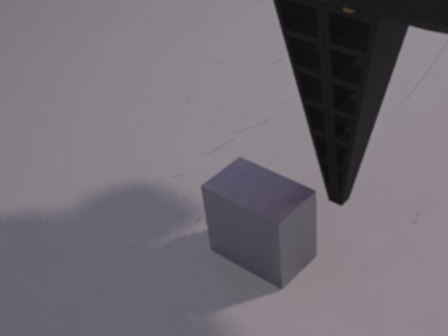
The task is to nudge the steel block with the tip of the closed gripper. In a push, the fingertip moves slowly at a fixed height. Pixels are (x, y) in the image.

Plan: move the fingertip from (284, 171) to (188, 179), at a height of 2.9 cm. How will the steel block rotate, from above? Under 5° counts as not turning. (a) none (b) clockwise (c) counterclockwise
c
